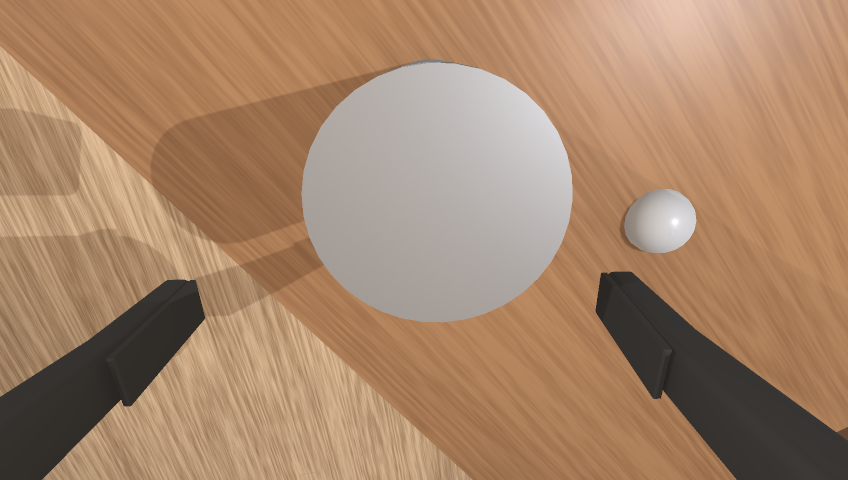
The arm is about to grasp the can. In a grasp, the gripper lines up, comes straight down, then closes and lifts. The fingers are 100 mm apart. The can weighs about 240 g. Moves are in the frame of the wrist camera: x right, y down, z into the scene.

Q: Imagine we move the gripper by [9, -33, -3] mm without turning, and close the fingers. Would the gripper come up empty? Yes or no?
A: No
